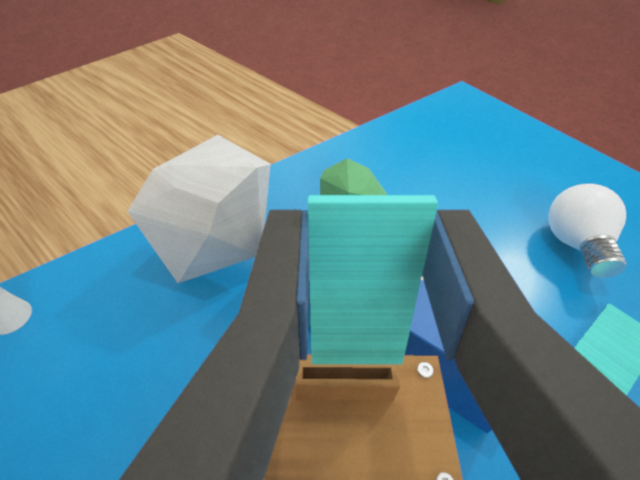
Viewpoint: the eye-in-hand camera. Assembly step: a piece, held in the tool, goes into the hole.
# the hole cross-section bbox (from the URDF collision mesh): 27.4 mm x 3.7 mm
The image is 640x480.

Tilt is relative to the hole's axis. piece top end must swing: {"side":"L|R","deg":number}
{"side":"R","deg":4}
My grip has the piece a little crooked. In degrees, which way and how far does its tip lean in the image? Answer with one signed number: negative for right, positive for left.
-4°
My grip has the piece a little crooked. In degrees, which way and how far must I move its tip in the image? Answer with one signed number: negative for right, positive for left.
4°
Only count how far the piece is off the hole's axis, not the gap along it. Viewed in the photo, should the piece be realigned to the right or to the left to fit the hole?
Left
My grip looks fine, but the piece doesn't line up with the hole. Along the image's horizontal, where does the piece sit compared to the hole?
To the right of it.
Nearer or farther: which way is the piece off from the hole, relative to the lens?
Farther
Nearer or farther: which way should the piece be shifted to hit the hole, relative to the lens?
Nearer
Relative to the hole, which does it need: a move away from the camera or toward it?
toward
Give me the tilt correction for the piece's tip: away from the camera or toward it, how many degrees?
Away from the camera, 10°
